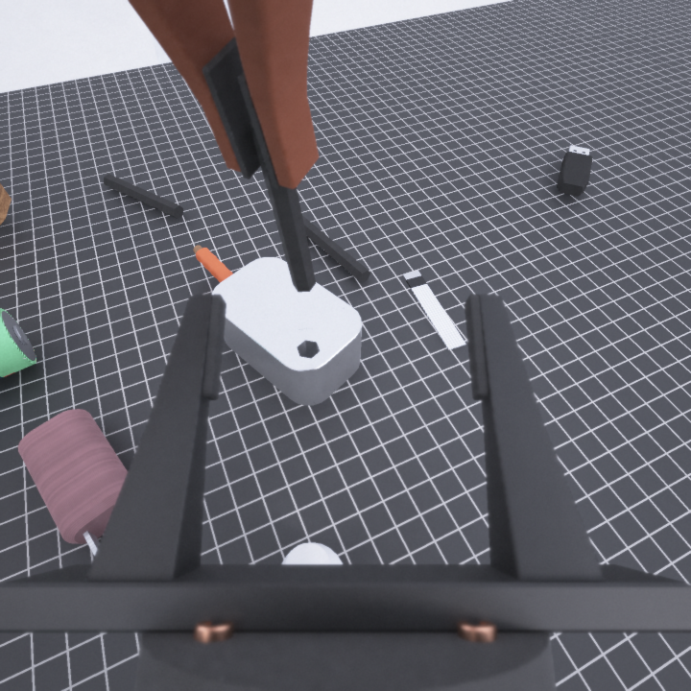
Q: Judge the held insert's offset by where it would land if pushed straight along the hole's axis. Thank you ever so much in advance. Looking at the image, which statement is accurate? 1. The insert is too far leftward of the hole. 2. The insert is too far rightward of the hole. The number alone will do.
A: 2
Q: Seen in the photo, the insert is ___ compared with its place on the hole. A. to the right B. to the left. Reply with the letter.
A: A
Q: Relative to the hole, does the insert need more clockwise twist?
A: Yes.
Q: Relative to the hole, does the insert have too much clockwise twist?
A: No.
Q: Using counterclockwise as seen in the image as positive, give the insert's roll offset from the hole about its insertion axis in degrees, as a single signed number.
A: 12
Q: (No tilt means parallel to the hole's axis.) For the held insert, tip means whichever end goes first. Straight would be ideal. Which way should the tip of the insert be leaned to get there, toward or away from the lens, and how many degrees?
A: Toward the lens, 4°
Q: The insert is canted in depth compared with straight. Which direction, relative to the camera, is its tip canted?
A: Away from the camera
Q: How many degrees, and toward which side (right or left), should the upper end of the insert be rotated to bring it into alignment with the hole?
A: 5° to the right
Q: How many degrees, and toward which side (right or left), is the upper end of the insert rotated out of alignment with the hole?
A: 5° to the left
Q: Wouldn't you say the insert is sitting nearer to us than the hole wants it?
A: No
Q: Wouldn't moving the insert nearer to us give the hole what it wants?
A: Yes
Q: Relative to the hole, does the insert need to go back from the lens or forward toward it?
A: Forward toward the lens, 5.5 mm.
